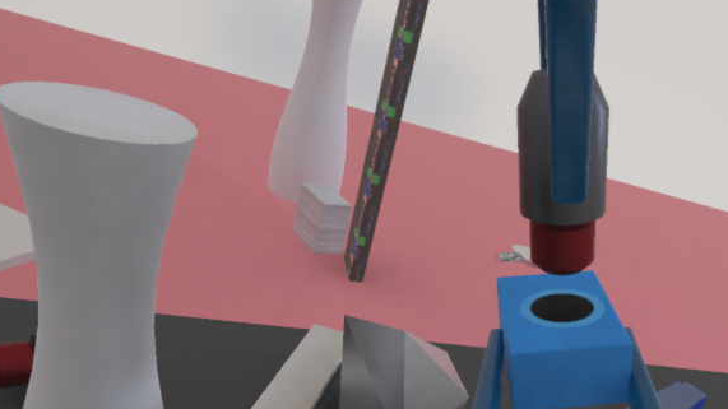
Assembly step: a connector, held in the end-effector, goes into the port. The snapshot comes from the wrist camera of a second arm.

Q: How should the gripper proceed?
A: It's lined up and straight, so push it straight in.
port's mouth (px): (562, 307)
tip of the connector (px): (562, 266)
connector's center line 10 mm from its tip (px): (562, 227)
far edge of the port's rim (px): (562, 293)
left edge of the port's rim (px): (530, 307)
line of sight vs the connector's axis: 67°
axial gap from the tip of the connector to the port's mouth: 11.2 mm
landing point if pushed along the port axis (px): (562, 307)
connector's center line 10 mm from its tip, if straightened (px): (562, 227)
